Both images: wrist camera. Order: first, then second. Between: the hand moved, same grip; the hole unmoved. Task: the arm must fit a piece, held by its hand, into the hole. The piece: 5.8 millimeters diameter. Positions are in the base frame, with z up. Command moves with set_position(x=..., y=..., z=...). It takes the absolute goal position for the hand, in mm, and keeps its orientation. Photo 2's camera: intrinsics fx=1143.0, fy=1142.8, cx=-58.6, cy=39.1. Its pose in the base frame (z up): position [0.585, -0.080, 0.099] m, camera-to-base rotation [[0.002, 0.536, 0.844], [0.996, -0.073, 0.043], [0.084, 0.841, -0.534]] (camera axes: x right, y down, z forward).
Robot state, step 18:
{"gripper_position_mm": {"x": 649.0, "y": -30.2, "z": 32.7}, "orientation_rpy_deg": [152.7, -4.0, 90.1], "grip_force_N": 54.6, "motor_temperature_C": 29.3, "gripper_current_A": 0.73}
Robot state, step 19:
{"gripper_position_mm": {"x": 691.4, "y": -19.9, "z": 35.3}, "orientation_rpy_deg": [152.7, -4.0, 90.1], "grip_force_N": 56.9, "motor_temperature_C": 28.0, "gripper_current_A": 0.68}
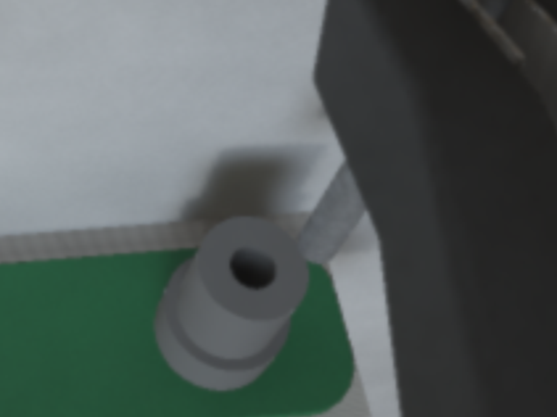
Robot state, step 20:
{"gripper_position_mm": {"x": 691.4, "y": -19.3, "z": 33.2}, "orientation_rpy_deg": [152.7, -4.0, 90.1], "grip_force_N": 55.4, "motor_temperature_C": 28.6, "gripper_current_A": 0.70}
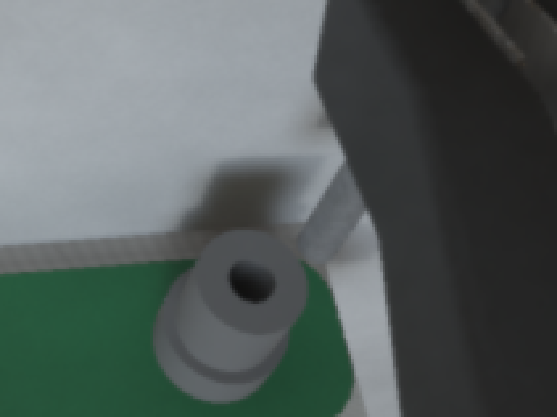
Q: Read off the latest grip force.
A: 55.4 N

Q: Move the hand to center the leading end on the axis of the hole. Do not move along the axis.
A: set_position(x=691.4, y=-26.7, z=34.0)

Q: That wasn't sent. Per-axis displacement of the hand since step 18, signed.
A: {"x": 42.4, "y": 10.9, "z": 0.5}

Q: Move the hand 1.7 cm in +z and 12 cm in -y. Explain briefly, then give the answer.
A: Now at {"x": 691.4, "y": -19.3, "z": 33.2}
Move by {"x": 0.0, "y": -120.0, "z": 17.0}
x: 691.4 + 0.0 = 691.4
y: -19.3 - 120.0 = -139.3
z: 33.2 + 17.0 = 50.2
=> set_position(x=691.4, y=-139.3, z=50.2)
